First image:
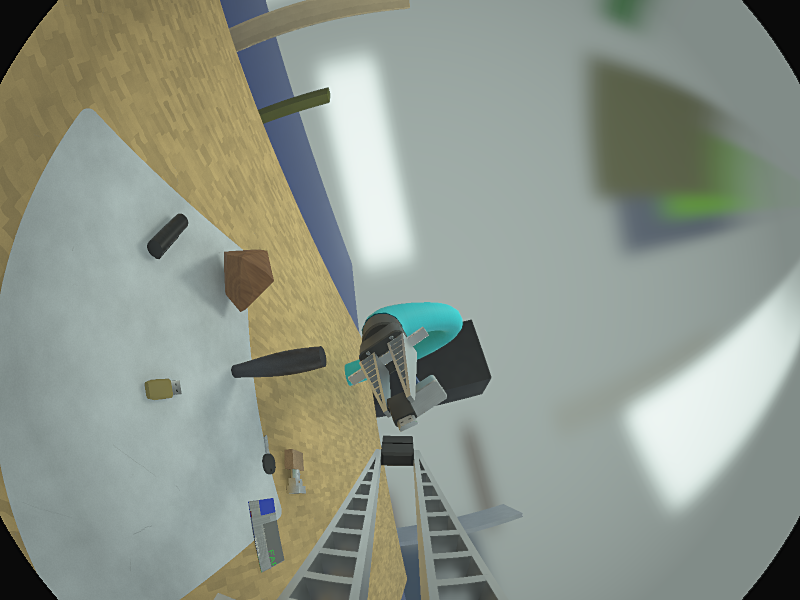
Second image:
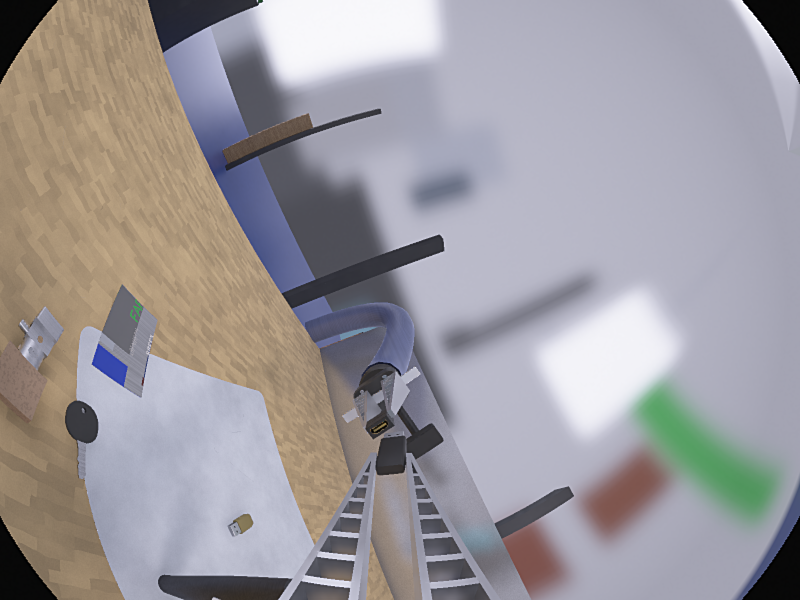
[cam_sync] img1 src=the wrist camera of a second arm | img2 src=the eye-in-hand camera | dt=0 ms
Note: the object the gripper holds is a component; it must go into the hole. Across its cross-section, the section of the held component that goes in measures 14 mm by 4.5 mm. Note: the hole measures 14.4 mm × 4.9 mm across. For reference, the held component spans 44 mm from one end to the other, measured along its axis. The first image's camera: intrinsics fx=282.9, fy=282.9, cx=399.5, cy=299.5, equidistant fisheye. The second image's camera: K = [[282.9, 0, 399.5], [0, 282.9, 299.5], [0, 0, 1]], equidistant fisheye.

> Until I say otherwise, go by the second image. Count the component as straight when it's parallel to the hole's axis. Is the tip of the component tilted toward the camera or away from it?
toward

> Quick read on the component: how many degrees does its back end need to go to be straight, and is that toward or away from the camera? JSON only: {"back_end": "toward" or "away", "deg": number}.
{"back_end": "toward", "deg": 12}

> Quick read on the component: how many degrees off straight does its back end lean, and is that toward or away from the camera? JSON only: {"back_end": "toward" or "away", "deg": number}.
{"back_end": "away", "deg": 12}

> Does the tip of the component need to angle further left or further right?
Further left

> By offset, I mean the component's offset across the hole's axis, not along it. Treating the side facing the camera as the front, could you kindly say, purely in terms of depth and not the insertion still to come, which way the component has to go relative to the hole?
Toward the front

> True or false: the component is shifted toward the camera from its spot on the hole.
False

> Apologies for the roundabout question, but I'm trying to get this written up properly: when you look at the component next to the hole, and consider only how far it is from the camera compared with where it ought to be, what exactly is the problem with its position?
It's too far from the camera

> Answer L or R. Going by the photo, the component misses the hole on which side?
R

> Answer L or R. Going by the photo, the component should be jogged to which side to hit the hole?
L

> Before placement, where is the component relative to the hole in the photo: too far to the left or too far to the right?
It's too far to the right.

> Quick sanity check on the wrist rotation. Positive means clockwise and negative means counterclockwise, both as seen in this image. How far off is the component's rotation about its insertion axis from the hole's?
24°

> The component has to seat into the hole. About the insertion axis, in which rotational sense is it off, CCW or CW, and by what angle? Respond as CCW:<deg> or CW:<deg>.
CW:24
